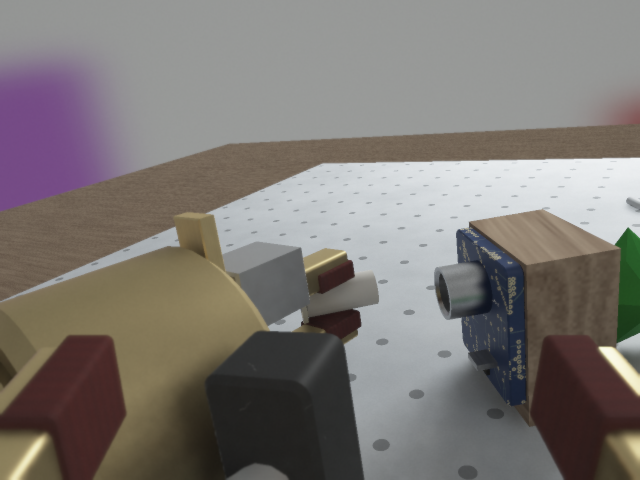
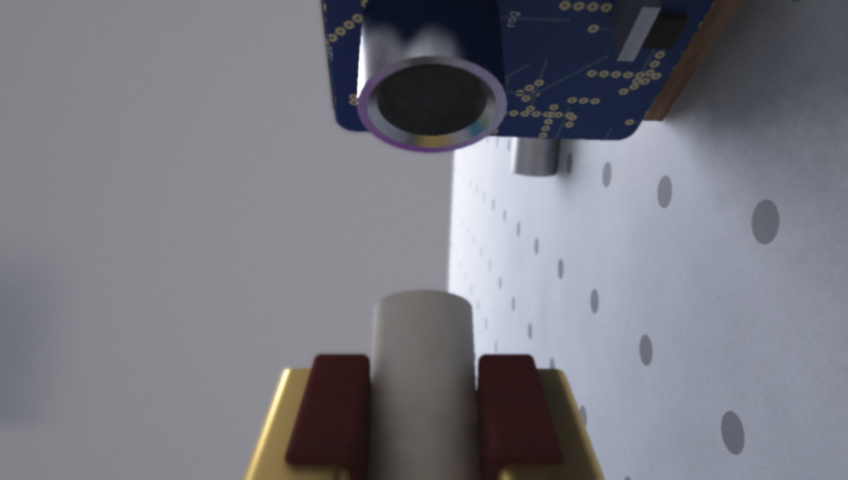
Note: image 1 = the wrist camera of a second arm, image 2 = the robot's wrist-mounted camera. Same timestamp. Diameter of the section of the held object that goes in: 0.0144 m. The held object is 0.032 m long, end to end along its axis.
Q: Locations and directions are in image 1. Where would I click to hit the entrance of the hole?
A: (442, 293)
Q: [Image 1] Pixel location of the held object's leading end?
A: (374, 286)
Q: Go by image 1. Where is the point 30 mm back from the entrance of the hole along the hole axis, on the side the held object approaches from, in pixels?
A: (366, 306)
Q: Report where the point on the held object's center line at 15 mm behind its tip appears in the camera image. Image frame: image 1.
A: (339, 293)
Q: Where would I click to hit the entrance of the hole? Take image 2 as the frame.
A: (431, 109)
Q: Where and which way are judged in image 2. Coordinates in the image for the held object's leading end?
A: (423, 310)
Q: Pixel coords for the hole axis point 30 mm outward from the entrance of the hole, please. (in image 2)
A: (434, 311)
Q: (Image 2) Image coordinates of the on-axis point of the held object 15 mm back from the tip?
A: (423, 414)
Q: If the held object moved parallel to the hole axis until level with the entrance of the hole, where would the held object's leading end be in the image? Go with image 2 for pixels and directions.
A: (423, 173)
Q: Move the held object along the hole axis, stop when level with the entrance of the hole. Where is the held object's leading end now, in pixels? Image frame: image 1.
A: (429, 276)
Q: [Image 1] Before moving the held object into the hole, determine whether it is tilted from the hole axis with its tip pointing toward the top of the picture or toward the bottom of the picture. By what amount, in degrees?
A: 1° up
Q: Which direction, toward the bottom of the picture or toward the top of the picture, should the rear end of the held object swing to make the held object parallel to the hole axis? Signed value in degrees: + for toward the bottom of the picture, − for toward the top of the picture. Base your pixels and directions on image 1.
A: -1
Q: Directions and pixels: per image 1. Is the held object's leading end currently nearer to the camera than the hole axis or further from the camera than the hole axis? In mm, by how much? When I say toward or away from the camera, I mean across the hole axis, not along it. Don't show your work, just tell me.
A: 14.6 mm further
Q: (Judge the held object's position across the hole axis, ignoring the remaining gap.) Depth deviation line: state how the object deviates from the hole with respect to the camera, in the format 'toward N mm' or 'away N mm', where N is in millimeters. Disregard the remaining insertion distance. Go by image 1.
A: away 14.6 mm
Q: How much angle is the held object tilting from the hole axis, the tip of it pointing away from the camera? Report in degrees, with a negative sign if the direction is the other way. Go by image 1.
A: +2
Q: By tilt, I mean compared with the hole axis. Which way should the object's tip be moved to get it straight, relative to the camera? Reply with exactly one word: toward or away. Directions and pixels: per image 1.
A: toward
